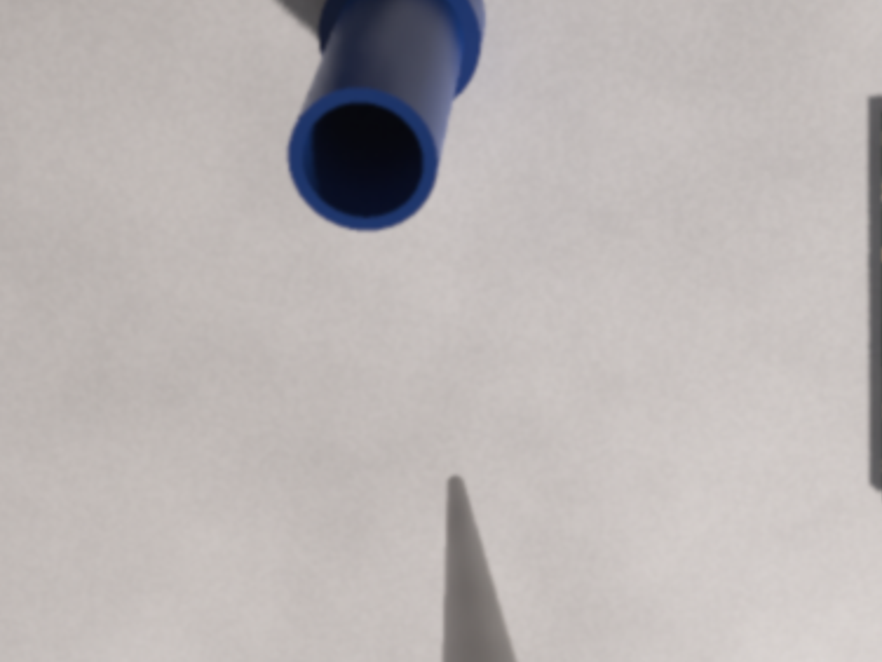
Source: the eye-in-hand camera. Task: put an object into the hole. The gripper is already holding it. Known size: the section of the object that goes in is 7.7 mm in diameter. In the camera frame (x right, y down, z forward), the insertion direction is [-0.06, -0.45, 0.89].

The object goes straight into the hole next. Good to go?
No. Tilt the object's rear end 7.2 degrees left, pivoting on its leading end. Shift the object 14.1 mm left and 14.2 mm toward the camera. Then slide it straight in.
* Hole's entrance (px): (363, 160)
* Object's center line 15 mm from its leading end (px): (467, 571)
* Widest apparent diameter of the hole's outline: 123 px
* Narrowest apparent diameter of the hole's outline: 114 px
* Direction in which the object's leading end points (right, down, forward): [-0.18, -0.48, 0.86]
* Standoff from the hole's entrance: 36.2 mm
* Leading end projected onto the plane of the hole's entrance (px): (476, 324)
